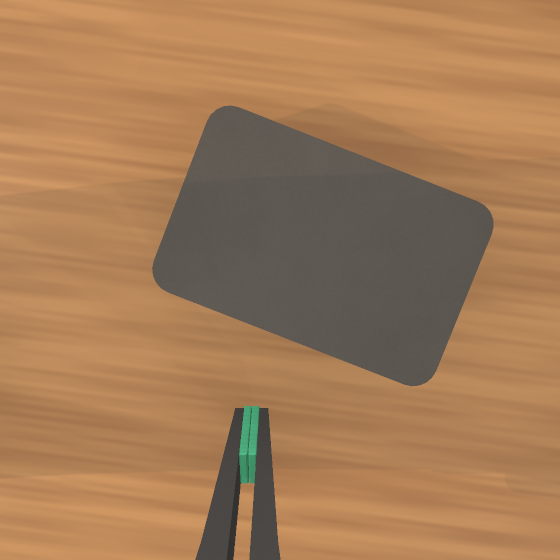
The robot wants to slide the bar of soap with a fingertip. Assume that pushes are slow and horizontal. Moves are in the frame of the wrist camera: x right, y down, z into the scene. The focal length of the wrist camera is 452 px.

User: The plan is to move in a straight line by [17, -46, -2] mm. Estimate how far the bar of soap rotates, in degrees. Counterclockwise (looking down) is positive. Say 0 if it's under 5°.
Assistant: 0

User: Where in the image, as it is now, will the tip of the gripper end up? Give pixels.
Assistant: [302, 283]

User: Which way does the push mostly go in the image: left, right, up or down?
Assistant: up
